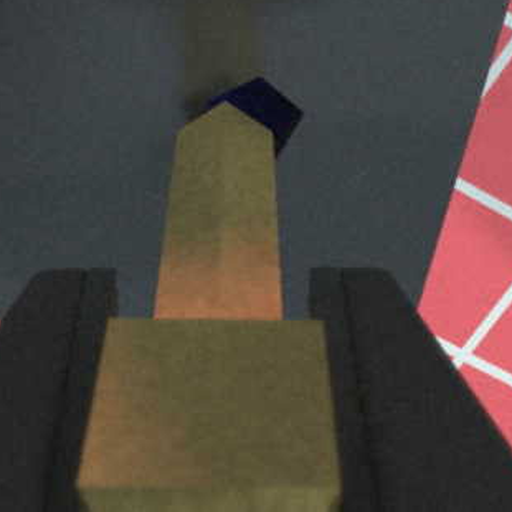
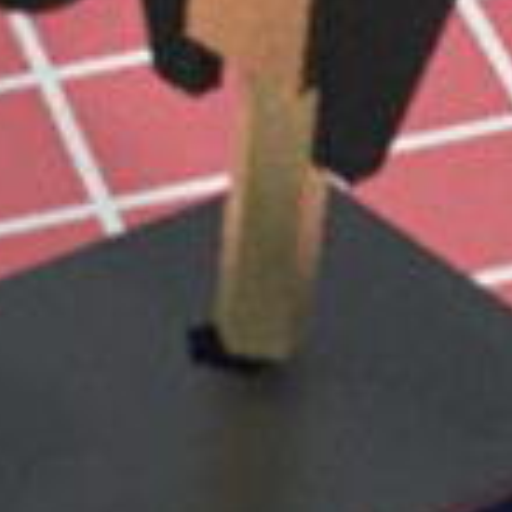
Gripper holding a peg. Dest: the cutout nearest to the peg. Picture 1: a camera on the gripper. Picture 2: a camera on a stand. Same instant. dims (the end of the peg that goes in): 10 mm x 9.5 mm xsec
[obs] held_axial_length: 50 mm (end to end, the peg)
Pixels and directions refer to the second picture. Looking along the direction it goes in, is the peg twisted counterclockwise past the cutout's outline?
Yes.

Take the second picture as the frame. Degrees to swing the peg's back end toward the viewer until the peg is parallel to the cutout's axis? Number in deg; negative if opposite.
-2

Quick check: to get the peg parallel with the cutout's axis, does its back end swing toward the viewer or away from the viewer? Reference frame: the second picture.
away

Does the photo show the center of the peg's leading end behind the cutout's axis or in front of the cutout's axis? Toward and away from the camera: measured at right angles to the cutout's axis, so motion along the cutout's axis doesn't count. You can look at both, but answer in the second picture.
in front
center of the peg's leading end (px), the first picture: (225, 144)
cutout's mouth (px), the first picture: (252, 121)
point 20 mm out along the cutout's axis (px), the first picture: (260, 238)
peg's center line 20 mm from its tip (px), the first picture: (220, 264)
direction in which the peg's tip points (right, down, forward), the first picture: [-0.02, -0.45, 0.89]
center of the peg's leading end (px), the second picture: (261, 332)
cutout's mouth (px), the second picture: (231, 347)
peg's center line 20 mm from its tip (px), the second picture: (278, 171)
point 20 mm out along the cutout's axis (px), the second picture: (247, 183)
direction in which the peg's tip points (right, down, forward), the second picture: [-0.11, 0.68, 0.73]
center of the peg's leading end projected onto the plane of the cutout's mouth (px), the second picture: (258, 356)
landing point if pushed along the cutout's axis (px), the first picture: (224, 129)

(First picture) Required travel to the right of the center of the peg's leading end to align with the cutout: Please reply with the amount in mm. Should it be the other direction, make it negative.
3.1

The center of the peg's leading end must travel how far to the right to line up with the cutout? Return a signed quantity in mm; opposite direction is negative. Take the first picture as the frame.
3.1
